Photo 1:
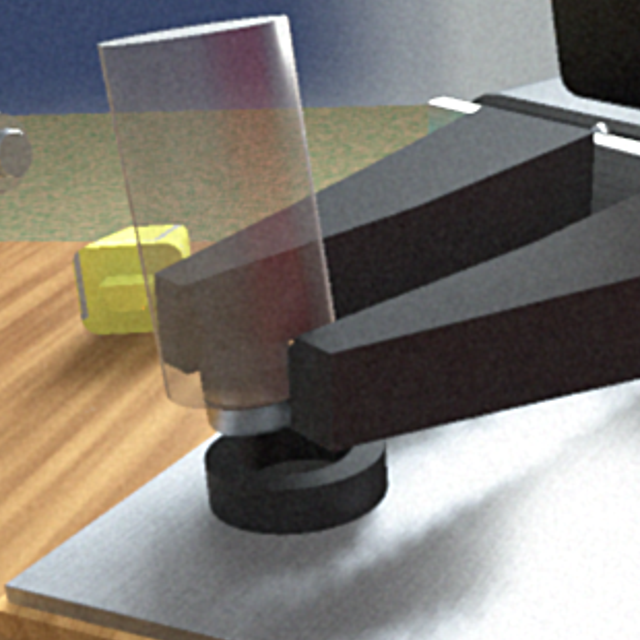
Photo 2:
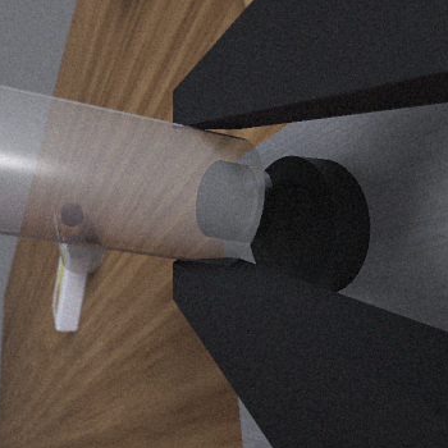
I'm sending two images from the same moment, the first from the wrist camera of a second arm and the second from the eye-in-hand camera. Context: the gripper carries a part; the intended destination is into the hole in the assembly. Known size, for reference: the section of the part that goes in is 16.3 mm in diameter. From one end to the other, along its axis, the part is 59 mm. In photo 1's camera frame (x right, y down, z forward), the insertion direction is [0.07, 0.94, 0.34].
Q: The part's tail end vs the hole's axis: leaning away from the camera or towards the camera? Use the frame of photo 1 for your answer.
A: away
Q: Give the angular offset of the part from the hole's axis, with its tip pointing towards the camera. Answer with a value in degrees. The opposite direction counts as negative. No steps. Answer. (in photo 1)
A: 4
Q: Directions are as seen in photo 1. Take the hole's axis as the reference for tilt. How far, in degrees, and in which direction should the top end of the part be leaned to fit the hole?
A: 4° to the right
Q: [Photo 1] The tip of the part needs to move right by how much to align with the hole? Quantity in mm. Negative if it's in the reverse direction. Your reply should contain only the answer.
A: 5
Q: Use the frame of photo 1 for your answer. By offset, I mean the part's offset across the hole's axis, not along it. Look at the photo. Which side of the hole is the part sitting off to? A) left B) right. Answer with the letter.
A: A
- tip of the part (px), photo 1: (261, 417)
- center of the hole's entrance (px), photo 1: (294, 448)
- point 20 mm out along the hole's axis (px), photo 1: (282, 328)
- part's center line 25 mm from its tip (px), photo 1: (233, 261)
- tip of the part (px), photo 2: (253, 205)
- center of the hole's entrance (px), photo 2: (285, 223)
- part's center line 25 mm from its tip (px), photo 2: (144, 185)
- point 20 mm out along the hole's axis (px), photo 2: (198, 218)
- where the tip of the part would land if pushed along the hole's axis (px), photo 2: (276, 207)
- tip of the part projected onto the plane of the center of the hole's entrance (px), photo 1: (264, 450)
